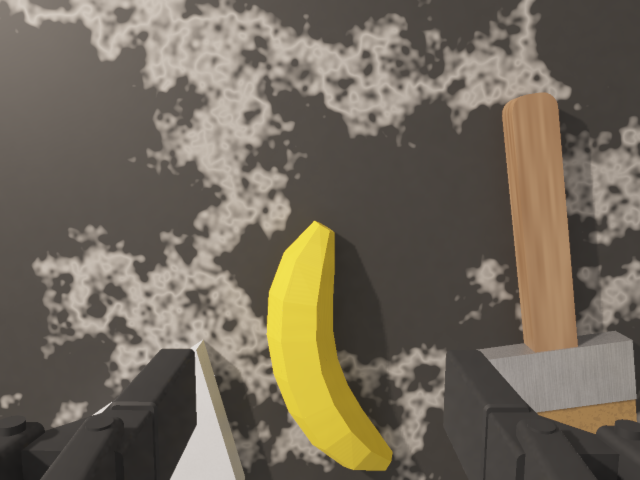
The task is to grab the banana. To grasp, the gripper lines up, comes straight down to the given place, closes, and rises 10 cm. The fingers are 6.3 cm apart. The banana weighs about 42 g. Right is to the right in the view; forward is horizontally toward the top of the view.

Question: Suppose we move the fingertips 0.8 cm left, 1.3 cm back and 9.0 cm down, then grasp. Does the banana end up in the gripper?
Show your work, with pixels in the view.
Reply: Open fingertips: (228, 329) and (376, 330)
Their height above the table: 0.8 cm
Way in: clear.
The fingers overlap it by 1.6 cm from their tips.
Width at the pads: 2.9 cm
Once gripped, the pads press on it about 5° from head-on.
Weight: about 42 g
Center of mass: (317, 363), 1.5 cm horizontally from the middle of where it's gripped
The pads can hold that.
Answer: Yes.

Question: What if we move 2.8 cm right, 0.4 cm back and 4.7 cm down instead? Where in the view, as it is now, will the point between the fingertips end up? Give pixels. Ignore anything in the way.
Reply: (401, 343)

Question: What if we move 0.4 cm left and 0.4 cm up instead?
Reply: (302, 395)
